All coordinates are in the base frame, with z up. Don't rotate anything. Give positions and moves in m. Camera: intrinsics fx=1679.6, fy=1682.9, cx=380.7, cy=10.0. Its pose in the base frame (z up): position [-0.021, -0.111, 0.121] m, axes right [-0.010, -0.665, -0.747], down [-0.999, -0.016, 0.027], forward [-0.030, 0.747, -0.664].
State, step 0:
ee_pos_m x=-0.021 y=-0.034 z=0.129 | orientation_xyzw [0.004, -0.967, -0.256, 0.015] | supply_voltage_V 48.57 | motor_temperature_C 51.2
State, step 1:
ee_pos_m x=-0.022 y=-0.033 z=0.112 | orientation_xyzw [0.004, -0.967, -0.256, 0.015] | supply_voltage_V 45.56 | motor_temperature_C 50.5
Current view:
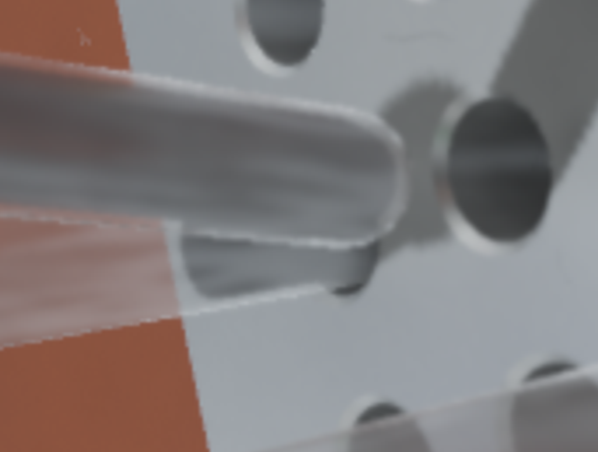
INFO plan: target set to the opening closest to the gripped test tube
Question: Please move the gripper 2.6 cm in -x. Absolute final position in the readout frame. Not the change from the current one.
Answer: x=-0.048 y=-0.033 z=0.112

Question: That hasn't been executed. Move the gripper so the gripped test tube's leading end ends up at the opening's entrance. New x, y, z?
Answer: x=-0.022 y=-0.033 z=0.103

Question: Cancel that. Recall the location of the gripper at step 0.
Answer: x=-0.021 y=-0.034 z=0.129
